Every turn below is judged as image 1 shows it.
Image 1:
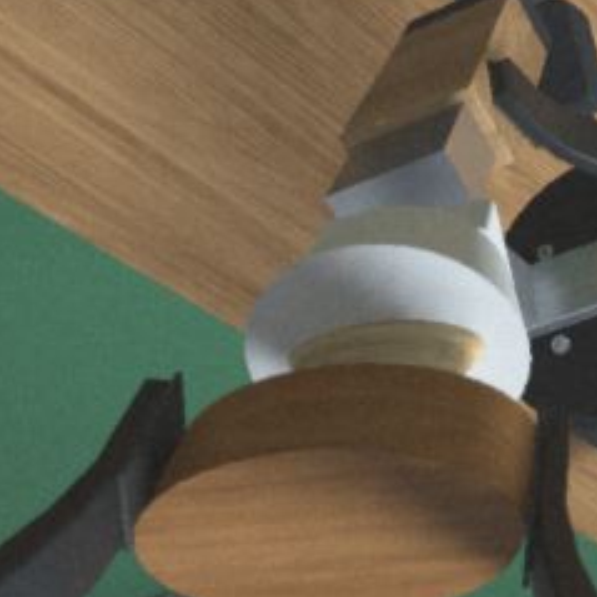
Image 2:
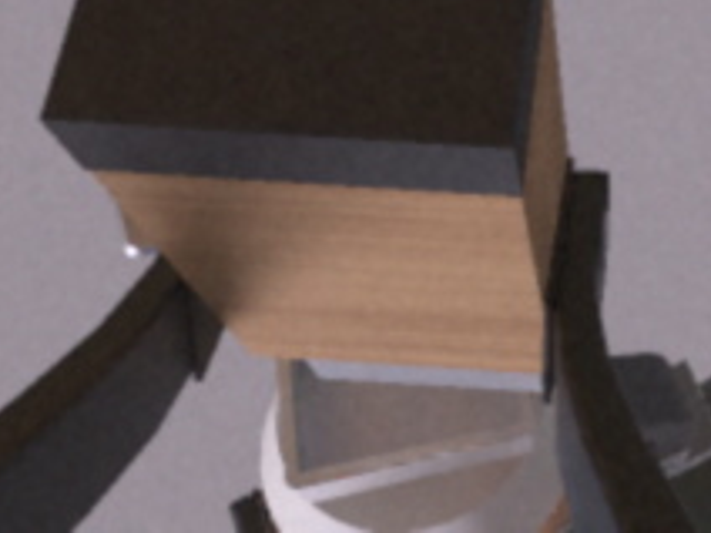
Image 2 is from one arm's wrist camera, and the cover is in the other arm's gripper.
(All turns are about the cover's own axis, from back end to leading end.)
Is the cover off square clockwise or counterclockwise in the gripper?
counterclockwise
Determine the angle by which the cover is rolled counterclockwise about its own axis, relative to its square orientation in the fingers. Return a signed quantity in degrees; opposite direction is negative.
+14
